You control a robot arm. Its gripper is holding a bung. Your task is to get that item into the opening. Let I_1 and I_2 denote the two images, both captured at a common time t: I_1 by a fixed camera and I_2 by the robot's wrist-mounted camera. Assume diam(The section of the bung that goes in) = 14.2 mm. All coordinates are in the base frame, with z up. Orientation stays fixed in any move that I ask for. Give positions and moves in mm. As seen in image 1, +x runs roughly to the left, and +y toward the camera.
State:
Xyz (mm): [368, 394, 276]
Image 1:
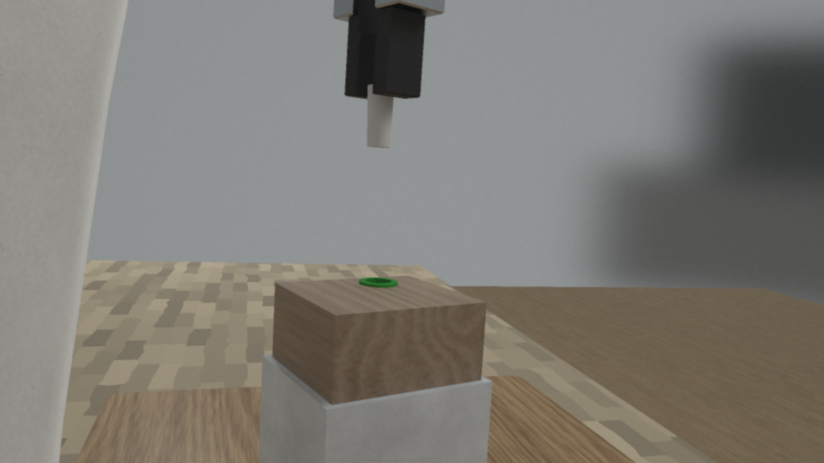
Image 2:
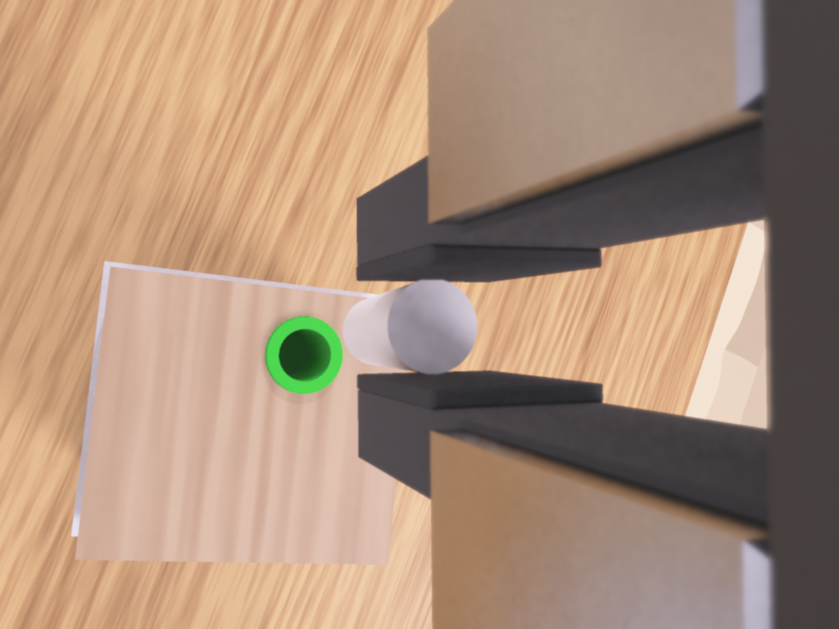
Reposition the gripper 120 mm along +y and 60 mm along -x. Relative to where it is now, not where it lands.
[-60, 120, 0]
